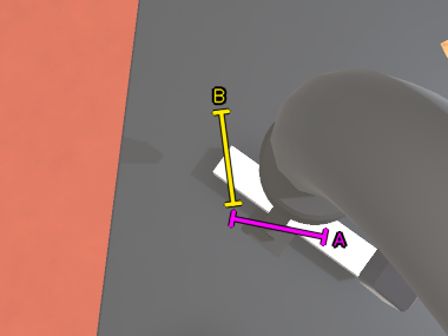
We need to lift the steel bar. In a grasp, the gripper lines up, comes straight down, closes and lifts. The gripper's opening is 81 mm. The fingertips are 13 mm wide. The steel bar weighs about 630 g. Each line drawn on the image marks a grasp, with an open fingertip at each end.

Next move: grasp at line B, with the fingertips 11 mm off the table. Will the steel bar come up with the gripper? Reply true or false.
false
